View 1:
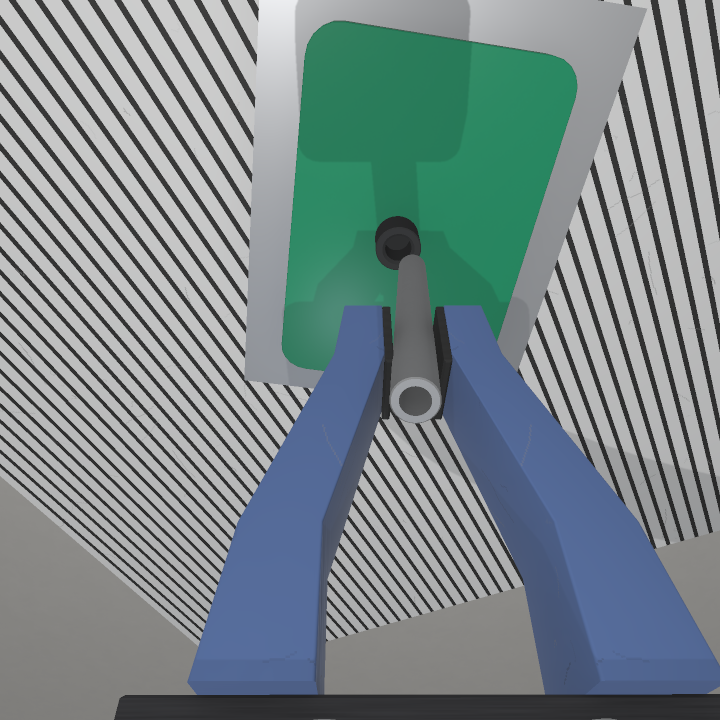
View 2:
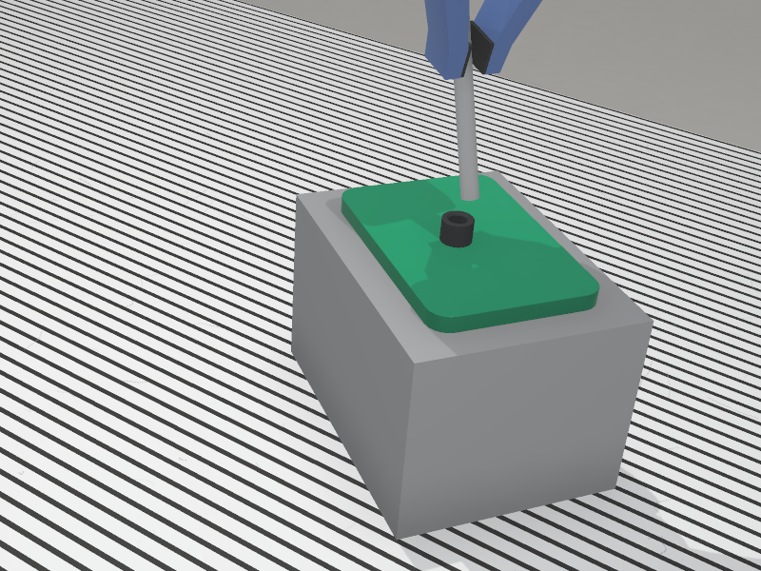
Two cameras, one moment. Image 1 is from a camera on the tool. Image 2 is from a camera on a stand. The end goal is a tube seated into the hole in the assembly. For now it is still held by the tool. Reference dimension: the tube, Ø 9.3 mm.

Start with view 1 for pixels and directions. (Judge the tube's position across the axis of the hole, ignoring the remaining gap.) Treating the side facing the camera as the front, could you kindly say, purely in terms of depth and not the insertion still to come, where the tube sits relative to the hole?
Behind it
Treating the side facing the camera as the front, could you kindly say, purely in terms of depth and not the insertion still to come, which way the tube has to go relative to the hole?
Toward the front
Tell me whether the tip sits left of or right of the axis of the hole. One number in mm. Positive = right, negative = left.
3.8
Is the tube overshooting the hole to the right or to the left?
right
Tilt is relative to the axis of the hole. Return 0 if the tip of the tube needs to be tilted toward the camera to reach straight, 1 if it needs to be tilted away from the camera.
0
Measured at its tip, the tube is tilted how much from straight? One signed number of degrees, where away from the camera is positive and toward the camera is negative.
+11°
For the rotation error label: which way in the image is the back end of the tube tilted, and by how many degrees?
Left, 2°
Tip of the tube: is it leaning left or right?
Right.
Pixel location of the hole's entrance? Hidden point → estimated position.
[398, 249]
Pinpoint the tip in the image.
[412, 267]
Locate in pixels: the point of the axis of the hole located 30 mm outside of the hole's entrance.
[403, 284]
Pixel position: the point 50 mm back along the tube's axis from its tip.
[413, 310]
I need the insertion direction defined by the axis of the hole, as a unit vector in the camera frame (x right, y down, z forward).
[0.02, -0.54, 0.84]
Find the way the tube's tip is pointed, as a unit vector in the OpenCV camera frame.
[0.09, -0.38, 0.92]
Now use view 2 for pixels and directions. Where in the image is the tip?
[470, 197]
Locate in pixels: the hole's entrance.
[458, 218]
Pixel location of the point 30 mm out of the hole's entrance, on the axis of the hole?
[464, 164]
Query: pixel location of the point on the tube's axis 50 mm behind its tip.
[464, 99]
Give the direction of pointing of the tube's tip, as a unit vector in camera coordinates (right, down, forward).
[0.08, 0.90, 0.42]
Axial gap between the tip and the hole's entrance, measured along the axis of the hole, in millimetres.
11.8 mm
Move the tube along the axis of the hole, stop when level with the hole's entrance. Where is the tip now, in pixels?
[467, 218]
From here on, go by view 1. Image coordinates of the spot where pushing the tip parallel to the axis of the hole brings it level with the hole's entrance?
[409, 254]
